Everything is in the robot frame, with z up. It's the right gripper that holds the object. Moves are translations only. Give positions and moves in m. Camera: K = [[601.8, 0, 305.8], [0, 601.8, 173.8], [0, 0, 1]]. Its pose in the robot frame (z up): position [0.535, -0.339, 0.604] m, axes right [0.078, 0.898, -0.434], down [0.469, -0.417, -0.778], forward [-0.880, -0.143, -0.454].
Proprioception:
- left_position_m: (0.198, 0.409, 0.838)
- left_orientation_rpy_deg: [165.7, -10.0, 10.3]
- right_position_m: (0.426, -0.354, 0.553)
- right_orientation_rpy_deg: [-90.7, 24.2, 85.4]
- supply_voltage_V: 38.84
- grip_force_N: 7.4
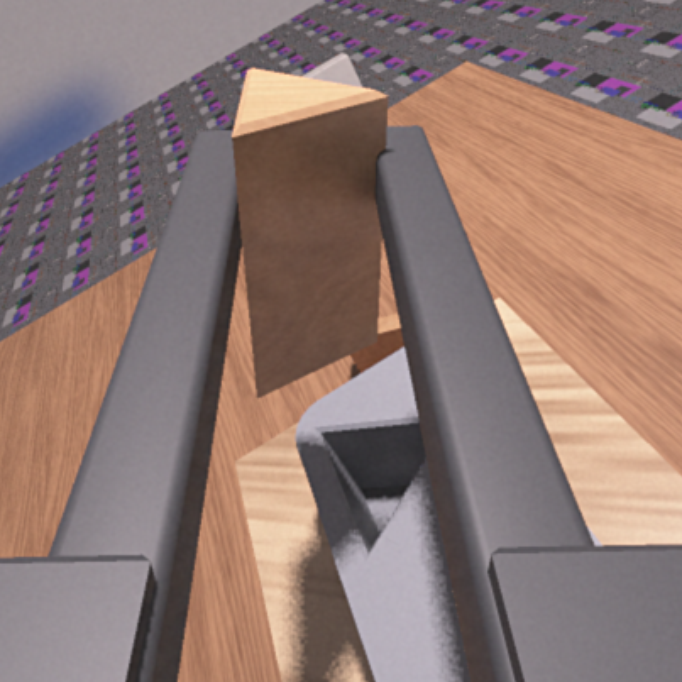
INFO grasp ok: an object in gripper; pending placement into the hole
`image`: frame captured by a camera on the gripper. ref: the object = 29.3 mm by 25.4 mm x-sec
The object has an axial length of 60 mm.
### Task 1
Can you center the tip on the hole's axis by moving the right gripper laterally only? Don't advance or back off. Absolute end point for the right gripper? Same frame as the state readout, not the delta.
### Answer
(0.429, -0.353, 0.553)
